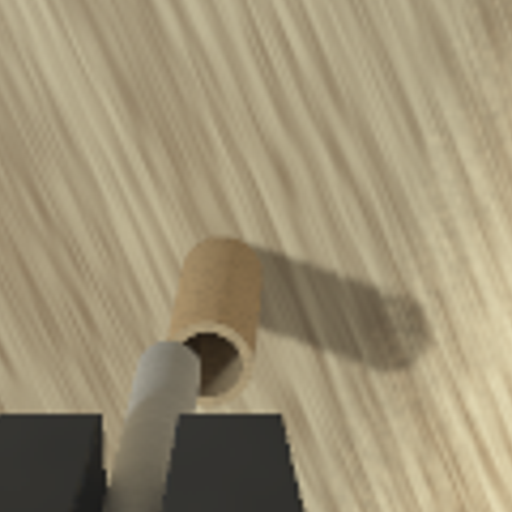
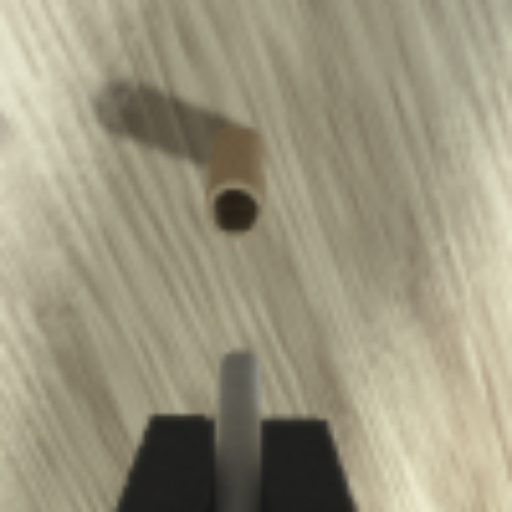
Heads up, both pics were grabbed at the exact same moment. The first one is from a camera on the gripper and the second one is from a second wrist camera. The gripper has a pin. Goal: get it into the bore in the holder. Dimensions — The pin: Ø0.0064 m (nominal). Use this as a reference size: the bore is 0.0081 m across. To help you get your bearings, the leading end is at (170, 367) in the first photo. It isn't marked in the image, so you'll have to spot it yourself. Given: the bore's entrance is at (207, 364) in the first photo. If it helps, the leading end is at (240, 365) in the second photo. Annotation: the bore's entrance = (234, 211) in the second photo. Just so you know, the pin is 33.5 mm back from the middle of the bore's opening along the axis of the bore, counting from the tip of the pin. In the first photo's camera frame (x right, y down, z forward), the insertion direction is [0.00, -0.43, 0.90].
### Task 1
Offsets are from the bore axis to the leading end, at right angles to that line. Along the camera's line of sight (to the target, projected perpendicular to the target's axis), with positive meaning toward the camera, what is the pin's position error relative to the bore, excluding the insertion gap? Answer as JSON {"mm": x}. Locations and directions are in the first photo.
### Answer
{"mm": 12.2}
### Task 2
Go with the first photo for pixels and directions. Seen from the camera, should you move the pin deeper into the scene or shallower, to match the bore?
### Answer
Deeper
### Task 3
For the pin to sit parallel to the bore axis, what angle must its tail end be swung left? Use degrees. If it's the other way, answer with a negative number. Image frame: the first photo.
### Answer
0
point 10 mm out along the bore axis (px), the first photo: (202, 397)
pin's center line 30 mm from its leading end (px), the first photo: (144, 493)
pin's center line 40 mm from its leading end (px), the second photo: (237, 499)
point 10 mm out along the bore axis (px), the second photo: (234, 233)
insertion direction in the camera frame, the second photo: [0.00, -0.54, 0.84]
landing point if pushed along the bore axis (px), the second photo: (241, 281)
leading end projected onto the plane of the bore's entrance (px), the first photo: (192, 260)
